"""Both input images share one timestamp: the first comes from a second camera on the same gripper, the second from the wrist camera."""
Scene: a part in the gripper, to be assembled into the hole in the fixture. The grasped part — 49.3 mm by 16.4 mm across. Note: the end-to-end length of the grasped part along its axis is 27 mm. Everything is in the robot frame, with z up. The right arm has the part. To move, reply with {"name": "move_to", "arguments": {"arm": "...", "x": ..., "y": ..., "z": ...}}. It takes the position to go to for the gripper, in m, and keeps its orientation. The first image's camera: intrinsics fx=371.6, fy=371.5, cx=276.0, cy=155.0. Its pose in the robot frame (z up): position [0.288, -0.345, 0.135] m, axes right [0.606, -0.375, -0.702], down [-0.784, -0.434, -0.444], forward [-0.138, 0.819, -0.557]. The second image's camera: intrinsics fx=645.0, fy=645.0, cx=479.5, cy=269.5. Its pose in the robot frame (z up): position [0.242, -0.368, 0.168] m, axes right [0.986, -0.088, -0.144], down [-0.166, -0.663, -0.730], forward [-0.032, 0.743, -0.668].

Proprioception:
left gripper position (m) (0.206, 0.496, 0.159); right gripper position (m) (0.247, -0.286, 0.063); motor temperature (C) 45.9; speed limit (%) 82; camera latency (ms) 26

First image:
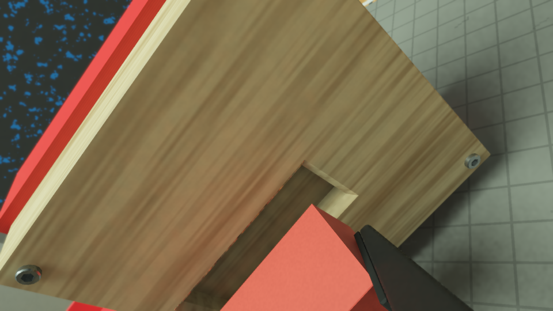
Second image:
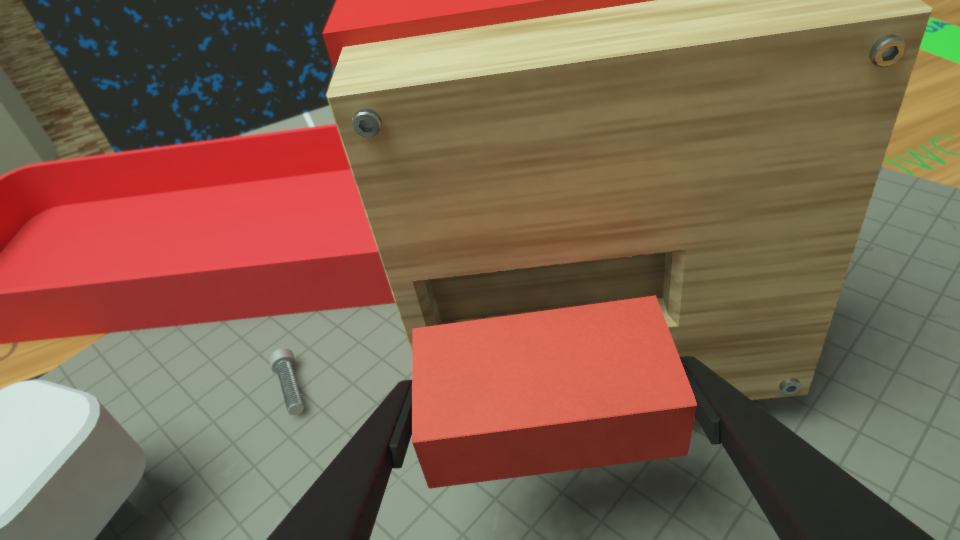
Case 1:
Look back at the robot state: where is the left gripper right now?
(0.206, 0.496, 0.159)
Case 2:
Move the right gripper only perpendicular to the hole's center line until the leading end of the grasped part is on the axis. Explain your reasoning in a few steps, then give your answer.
Now at (0.247, -0.286, 0.063)
Move by (0.004, 0.000, 0.002)
x: 0.247 + 0.004 = 0.251
y: -0.286 + 0.000 = -0.286
z: 0.063 + 0.002 = 0.065
So: {"name": "move_to", "arguments": {"arm": "right", "x": 0.251, "y": -0.286, "z": 0.065}}
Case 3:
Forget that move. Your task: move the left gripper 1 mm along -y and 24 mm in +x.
{"name": "move_to", "arguments": {"arm": "left", "x": 0.230, "y": 0.495, "z": 0.159}}
